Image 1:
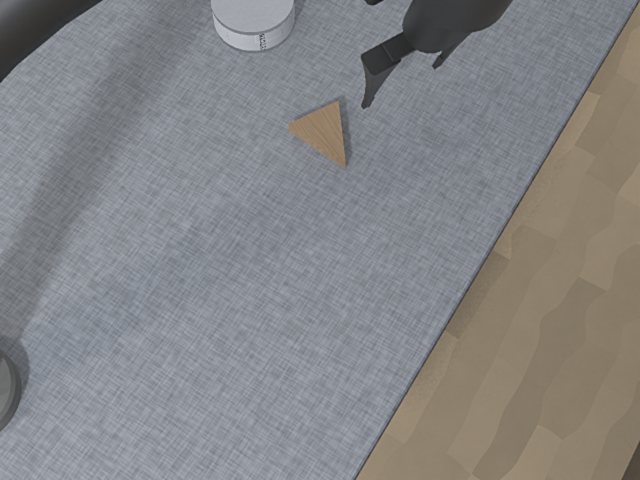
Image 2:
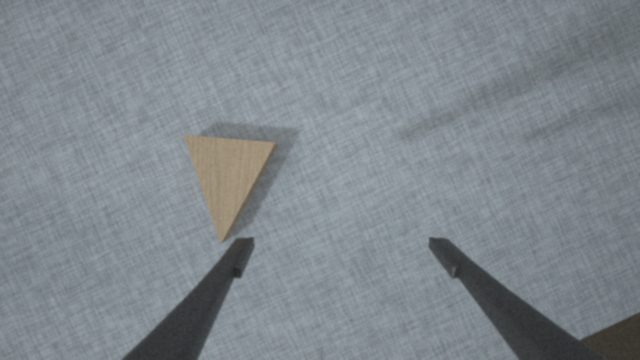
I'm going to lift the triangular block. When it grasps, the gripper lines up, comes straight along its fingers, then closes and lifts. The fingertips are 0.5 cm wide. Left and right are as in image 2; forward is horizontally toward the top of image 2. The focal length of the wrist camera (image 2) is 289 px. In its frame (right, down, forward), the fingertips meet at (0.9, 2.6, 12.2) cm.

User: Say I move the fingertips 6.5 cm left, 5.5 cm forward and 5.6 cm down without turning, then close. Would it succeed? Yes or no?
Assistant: No
